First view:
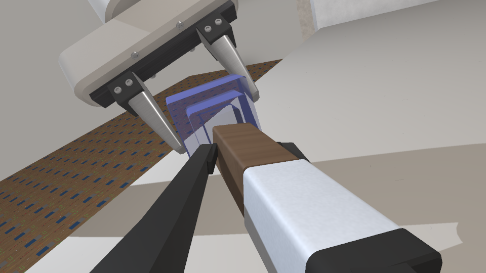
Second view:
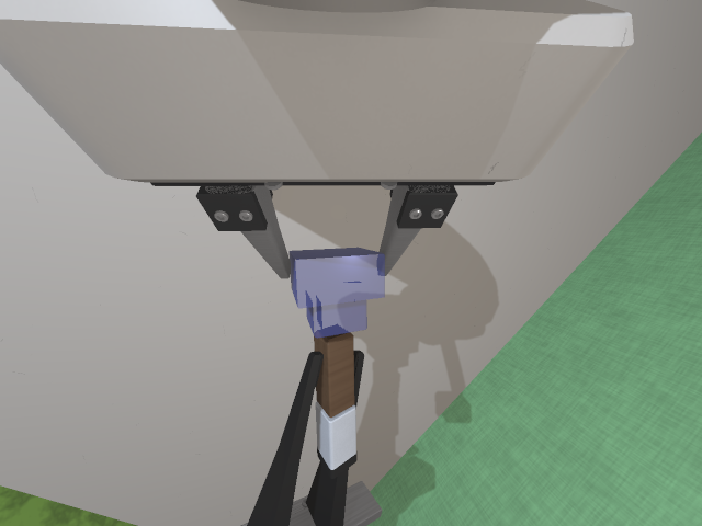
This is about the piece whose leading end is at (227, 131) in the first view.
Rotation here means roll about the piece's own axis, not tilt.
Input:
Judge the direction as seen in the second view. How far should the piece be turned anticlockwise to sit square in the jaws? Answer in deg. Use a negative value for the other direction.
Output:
-15
